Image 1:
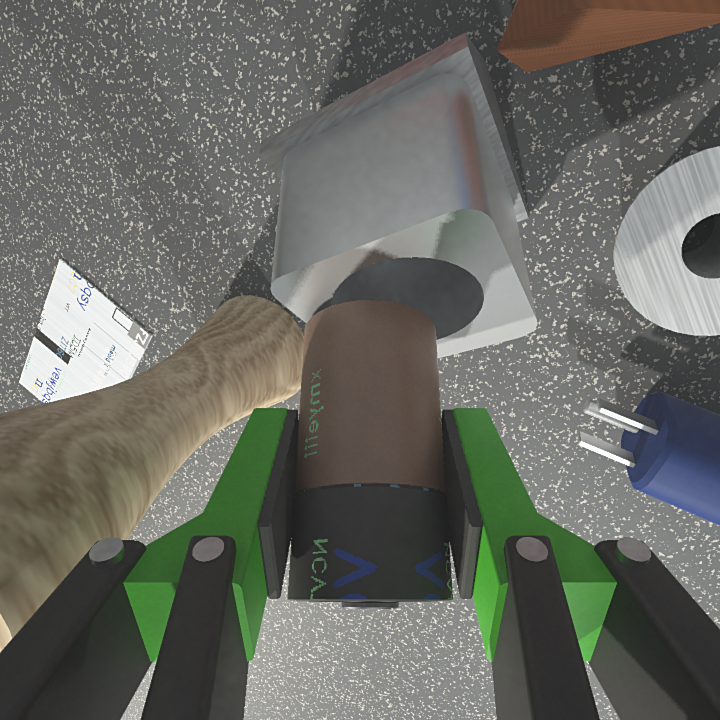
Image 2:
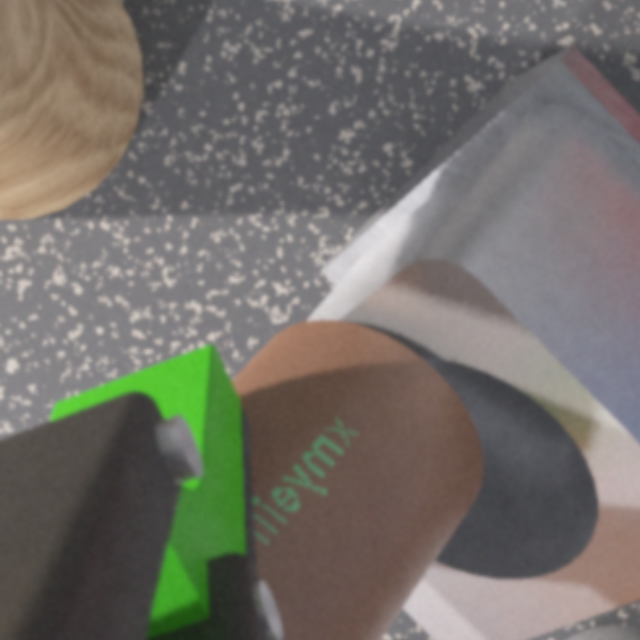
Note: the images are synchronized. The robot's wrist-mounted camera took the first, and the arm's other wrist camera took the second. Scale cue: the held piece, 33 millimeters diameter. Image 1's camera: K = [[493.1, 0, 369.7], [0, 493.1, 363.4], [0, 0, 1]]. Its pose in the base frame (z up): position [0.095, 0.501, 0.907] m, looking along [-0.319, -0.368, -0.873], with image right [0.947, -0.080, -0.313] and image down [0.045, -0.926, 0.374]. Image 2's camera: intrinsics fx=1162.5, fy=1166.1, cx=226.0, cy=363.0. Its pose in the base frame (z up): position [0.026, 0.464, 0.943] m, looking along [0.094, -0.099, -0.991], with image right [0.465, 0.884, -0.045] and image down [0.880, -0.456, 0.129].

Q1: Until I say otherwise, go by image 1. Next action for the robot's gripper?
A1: Swing the held piece's rear end 3 degrees toward the viewer, pivoting on its tip. Shift the held piece 9.3 mm to the right and 9.1 mm toward the viewer. Then push it straight in.
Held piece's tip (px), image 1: [370, 333]
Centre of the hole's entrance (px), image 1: [407, 306]
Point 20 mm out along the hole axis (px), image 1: [411, 382]
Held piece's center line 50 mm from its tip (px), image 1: [370, 543]
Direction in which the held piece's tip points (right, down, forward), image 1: [0.00, -0.91, 0.42]
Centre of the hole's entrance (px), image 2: [457, 474]
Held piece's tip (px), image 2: [365, 426]
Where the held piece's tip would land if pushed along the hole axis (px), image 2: [370, 419]
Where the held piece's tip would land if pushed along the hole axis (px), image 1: [370, 328]
